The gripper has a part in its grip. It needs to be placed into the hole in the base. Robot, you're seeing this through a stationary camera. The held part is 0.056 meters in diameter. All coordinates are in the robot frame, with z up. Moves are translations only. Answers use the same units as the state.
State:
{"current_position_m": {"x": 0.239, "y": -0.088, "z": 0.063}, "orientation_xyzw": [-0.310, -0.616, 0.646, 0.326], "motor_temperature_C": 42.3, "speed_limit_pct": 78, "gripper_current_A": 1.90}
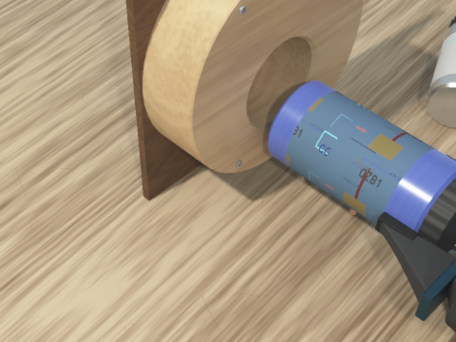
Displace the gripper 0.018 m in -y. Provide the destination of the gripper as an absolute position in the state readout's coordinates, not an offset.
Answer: {"x": 0.239, "y": -0.106, "z": 0.063}

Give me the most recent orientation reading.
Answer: [-0.310, -0.616, 0.646, 0.326]
